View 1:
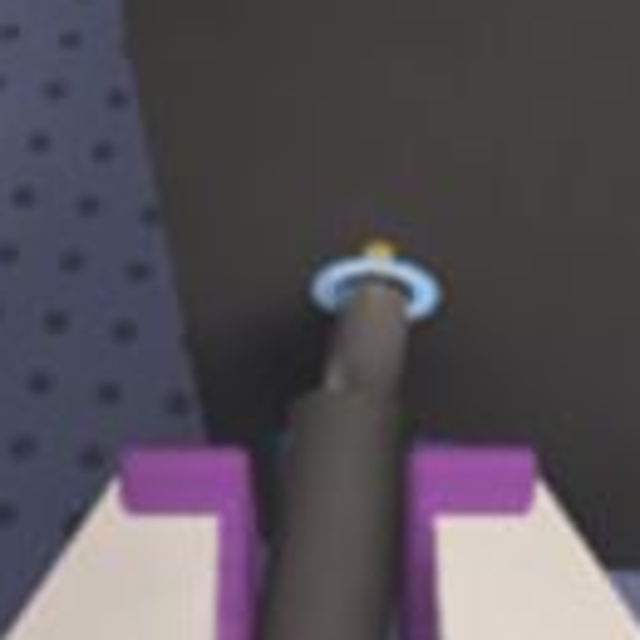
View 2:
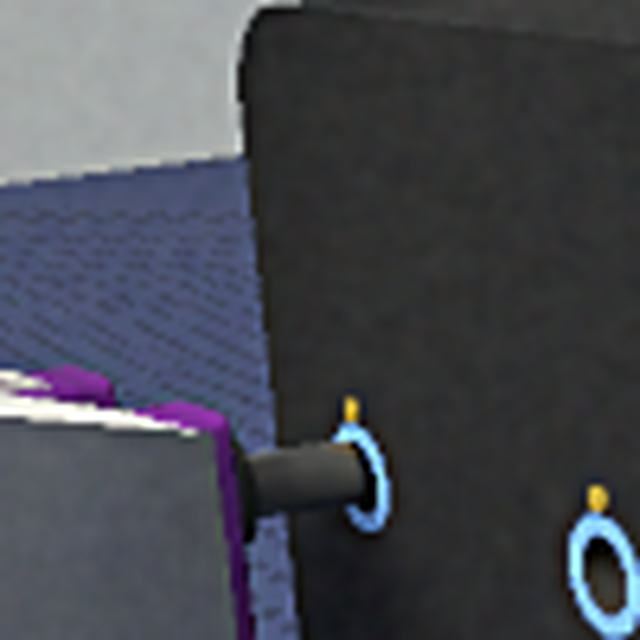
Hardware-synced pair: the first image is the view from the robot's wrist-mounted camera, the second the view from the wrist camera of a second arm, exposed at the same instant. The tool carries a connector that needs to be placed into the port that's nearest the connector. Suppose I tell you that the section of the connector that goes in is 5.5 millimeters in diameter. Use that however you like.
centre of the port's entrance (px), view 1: (375, 292)
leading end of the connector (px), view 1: (375, 290)
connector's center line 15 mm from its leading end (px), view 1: (347, 468)
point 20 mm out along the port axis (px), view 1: (358, 537)
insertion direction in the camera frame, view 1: [0.07, -0.91, 0.40]
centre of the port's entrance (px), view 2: (360, 478)
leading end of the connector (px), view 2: (356, 470)
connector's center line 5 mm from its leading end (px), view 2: (303, 479)
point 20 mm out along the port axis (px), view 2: (147, 525)
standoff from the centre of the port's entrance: 0.3 mm
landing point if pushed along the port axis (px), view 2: (359, 470)
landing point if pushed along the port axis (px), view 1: (375, 287)
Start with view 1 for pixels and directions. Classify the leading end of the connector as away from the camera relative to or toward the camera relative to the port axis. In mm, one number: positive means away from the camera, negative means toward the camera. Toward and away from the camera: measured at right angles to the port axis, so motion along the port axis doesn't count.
-0.7
